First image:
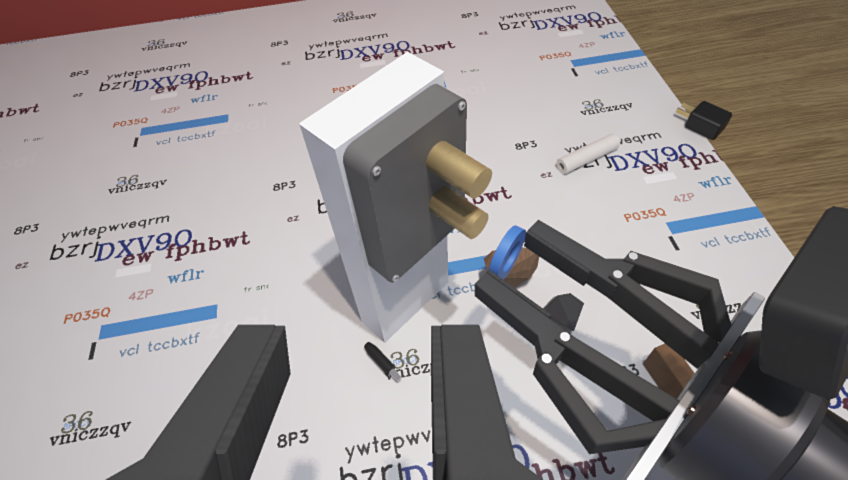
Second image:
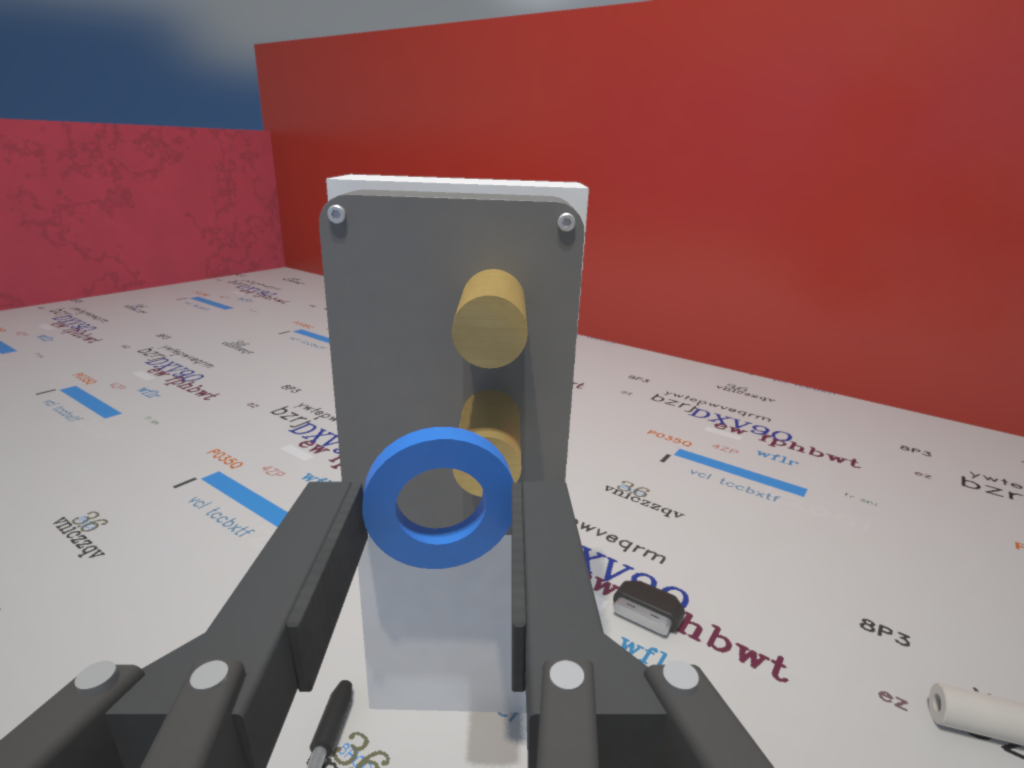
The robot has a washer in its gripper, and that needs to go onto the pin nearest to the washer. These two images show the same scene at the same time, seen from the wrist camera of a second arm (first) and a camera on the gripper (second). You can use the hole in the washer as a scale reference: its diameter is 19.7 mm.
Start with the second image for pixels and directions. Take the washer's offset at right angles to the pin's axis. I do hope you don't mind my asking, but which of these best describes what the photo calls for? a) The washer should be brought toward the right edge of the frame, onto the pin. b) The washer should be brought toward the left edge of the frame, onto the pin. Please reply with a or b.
a

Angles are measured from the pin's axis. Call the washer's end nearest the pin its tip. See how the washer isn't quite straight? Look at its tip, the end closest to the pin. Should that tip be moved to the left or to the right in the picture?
Right

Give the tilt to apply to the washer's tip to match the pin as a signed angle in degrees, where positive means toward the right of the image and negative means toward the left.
+10°

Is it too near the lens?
Yes
